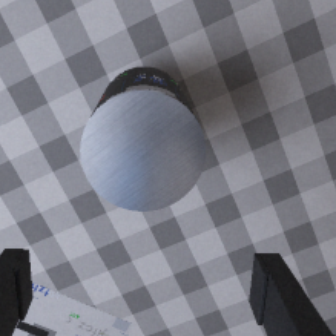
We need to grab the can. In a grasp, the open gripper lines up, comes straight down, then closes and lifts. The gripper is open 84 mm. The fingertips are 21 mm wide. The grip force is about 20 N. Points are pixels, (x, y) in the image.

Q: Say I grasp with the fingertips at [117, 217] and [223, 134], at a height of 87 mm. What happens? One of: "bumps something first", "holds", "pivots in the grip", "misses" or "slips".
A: slips
